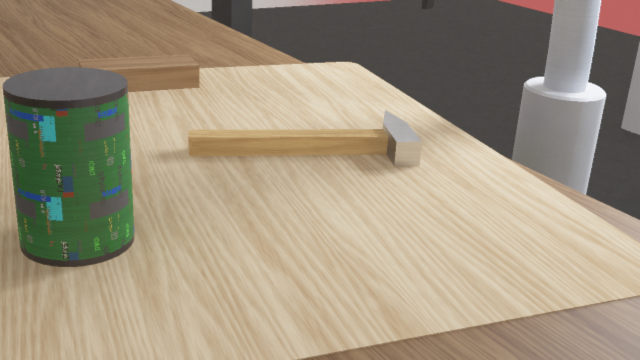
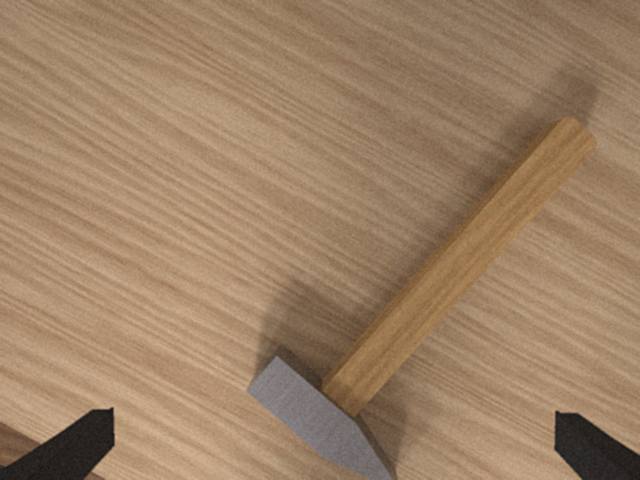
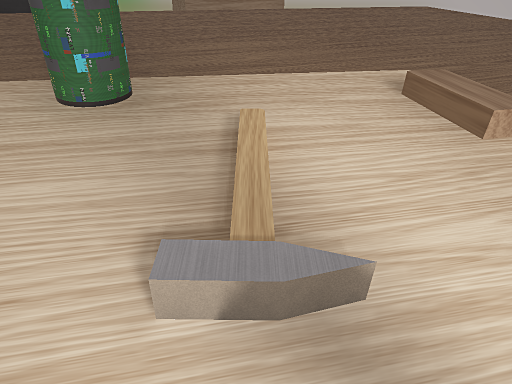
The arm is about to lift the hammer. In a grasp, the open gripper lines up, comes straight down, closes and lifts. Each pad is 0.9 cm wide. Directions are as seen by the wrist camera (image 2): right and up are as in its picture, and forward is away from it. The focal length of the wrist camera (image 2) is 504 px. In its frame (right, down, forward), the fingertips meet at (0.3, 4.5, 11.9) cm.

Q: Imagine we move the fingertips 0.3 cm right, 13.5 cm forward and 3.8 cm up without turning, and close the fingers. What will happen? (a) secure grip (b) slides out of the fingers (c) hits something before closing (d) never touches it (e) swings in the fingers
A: c

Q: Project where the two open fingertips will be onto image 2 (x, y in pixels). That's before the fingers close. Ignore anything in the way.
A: (229, 252) and (435, 252)
